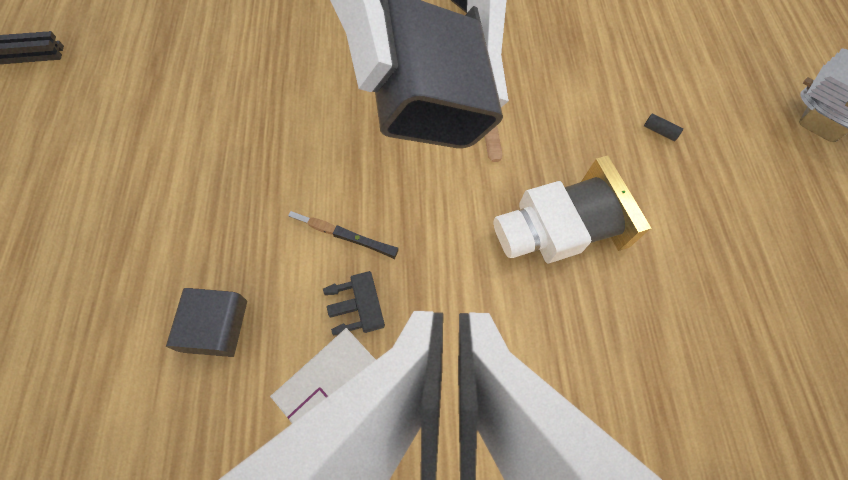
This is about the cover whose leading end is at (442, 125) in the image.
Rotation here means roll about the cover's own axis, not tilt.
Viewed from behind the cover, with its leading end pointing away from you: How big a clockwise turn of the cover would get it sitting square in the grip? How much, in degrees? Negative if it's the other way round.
-3.3
